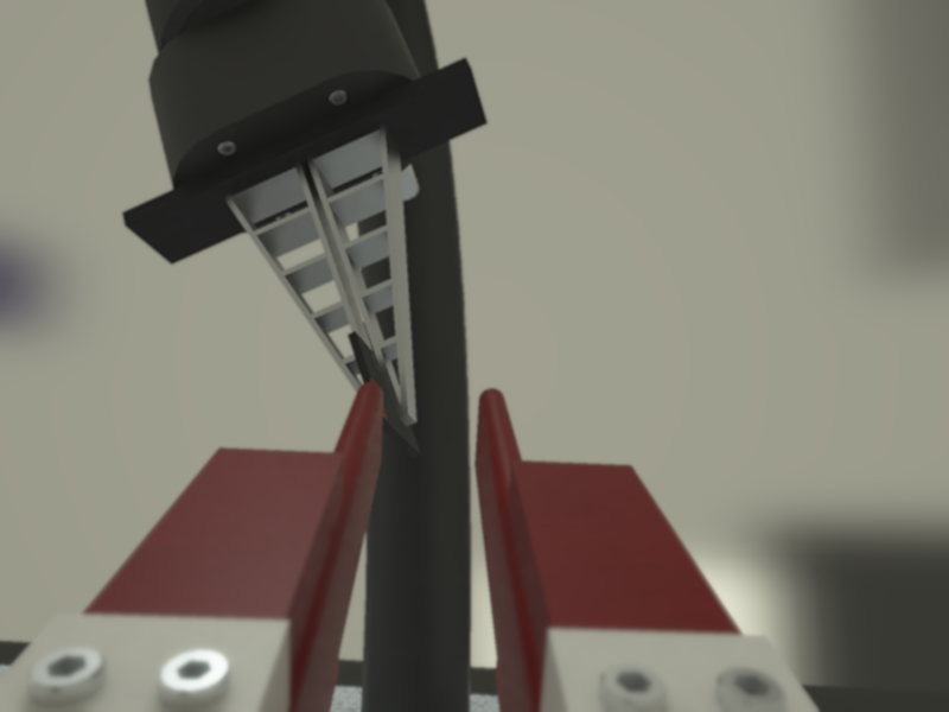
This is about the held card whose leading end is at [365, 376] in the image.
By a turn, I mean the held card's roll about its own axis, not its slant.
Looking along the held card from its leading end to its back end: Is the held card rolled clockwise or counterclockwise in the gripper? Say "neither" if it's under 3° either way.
neither
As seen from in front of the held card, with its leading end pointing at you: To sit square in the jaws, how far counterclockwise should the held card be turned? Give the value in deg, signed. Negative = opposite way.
0
